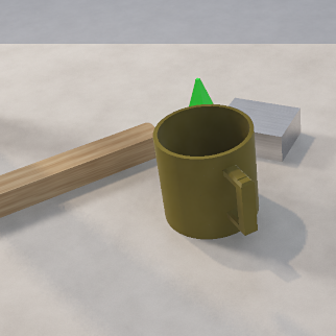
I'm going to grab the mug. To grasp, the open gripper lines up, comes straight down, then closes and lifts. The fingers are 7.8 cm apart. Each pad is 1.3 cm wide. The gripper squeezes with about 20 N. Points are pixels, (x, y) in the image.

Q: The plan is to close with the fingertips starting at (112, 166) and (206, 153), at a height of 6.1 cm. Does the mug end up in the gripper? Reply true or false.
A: true
